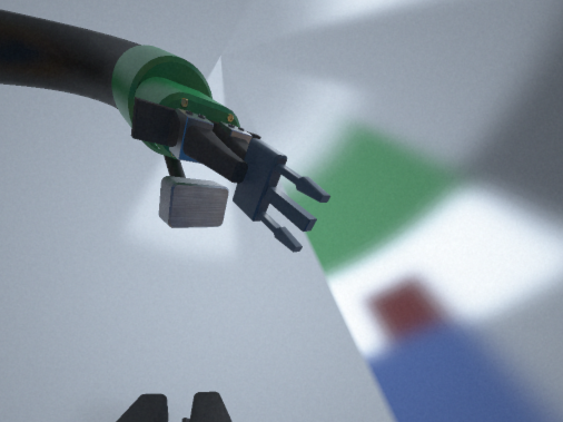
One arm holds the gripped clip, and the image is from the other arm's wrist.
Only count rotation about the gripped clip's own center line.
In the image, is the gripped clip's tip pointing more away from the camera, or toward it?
toward
